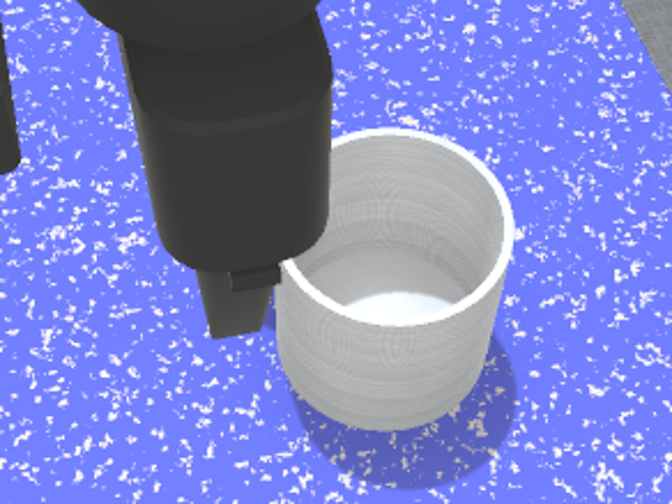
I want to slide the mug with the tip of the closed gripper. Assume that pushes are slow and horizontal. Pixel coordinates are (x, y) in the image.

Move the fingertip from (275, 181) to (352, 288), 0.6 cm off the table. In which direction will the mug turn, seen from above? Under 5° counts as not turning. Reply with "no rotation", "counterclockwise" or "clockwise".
no rotation
